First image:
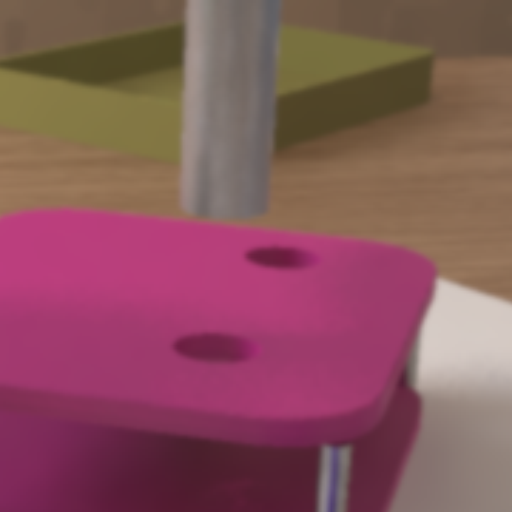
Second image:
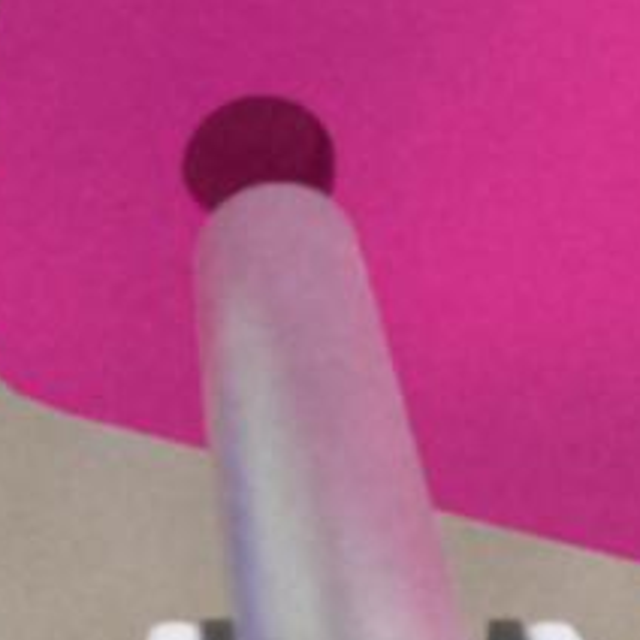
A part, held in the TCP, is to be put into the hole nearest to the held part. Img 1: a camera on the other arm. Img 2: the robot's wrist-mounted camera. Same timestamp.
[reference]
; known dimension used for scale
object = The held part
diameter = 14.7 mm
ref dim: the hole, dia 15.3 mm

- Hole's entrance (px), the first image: (216, 347)
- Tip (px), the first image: (224, 207)
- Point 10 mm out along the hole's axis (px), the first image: (219, 290)
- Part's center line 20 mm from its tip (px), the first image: (230, 81)
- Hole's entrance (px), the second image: (259, 171)
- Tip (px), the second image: (276, 263)
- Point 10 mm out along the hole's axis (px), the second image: (265, 206)
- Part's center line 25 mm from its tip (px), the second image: (297, 382)
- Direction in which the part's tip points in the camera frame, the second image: [0.00, -0.52, 0.86]
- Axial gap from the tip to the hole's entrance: 24.1 mm
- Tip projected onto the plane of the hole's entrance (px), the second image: (259, 172)
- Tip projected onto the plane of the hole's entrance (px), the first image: (217, 347)
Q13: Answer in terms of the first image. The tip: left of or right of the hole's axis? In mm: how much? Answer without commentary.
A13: 0.1 mm right
